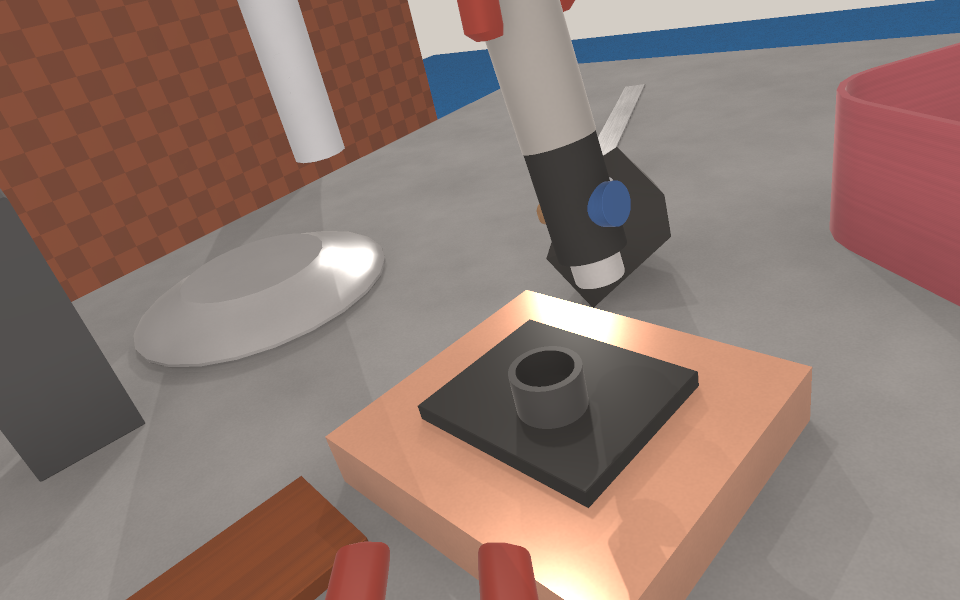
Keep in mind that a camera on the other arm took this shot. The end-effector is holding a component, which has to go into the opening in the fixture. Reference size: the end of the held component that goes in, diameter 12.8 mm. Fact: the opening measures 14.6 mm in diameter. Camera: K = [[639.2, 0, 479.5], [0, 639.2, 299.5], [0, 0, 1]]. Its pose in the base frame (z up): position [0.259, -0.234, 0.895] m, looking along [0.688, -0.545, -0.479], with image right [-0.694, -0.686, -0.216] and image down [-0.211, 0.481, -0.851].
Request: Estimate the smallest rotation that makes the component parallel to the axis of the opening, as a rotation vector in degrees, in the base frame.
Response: [0, -11, 0]
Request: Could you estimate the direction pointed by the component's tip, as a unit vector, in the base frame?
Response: [-0.19, 0.01, -0.98]
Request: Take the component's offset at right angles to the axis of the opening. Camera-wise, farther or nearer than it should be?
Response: Farther
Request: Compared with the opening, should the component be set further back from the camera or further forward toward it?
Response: Further forward
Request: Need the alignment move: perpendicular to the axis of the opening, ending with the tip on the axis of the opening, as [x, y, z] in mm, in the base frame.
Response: [0.9, 24.6, 0.0]
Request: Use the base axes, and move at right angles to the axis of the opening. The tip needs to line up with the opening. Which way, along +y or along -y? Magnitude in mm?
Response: +y, 24.6 mm
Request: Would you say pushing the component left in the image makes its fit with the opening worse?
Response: No
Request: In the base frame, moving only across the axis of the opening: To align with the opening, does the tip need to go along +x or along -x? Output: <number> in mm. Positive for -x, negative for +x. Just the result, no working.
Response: -0.9
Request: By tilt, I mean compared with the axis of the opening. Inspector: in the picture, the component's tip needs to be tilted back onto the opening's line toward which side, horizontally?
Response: Left
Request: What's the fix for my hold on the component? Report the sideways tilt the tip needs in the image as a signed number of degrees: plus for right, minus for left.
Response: -8°
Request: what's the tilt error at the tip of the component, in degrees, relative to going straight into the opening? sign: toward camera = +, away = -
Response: +8°
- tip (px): [600, 278]
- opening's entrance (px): [544, 367]
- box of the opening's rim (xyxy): [515, 350, 574, 386]
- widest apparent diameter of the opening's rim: 60 px
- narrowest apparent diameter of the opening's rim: 35 px
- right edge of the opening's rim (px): [574, 363]
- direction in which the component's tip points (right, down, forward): [0.34, 0.88, 0.34]
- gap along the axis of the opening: 12.2 mm
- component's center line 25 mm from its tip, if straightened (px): [587, 185]
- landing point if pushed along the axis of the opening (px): [606, 318]
